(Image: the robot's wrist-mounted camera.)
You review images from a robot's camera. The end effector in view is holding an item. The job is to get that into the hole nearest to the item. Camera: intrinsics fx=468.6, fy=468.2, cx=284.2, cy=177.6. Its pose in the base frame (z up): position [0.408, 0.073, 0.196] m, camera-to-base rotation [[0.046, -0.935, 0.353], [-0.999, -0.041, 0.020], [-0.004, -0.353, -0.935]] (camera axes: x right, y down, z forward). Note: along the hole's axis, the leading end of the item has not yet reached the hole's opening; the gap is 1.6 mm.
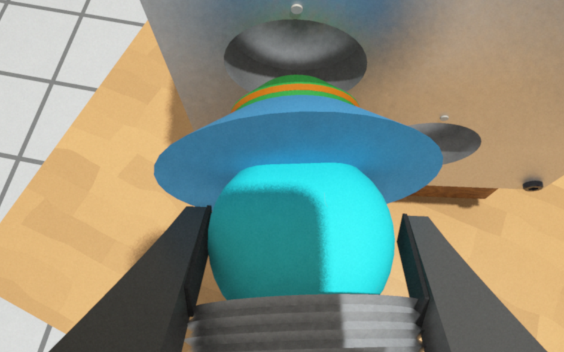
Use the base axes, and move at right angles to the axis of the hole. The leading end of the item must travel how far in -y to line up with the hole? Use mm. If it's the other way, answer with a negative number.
0
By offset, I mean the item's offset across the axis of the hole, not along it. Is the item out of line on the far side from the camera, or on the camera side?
On the far side from the camera, 9 mm.
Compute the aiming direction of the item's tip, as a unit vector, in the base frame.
[1.00, 0.08, -0.01]
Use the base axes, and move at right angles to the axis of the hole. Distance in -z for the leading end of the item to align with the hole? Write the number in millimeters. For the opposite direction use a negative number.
-9
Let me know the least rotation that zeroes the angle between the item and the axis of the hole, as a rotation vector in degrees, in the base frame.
[0, 0, -4]
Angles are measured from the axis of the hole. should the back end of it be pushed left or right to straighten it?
left
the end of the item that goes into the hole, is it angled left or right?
left
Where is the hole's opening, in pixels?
[295, 66]
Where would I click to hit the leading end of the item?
[294, 96]
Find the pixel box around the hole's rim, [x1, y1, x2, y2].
[223, 19, 367, 102]
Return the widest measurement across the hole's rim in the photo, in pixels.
144 px
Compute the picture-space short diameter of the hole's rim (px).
83 px
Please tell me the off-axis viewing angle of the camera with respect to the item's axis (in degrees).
59°
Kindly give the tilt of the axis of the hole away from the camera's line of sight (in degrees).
56°
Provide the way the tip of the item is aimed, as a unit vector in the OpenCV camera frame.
[-0.03, -0.93, 0.36]
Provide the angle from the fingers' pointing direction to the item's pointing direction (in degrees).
34°
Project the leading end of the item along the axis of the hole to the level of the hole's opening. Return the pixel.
[294, 90]
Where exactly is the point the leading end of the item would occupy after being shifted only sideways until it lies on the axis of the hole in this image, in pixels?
[294, 73]
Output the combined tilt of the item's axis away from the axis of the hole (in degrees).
4°
